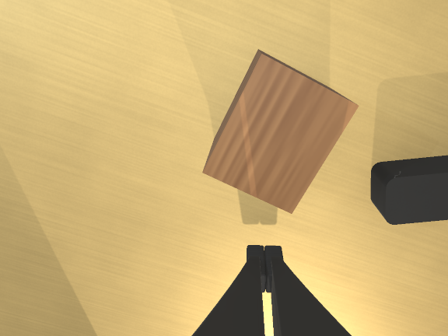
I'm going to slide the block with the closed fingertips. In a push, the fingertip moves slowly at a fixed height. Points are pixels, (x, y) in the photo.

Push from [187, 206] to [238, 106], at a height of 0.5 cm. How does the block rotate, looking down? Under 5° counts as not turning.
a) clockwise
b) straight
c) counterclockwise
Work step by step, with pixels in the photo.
In the photo, it goes mostly up.
The center of mass is at [273, 124]. Projected to the push's height, it's at [271, 116].
The push's line passes left of the center of mass.
Pushing up, left of the center of mass, turns it clockwise.
Answer: a
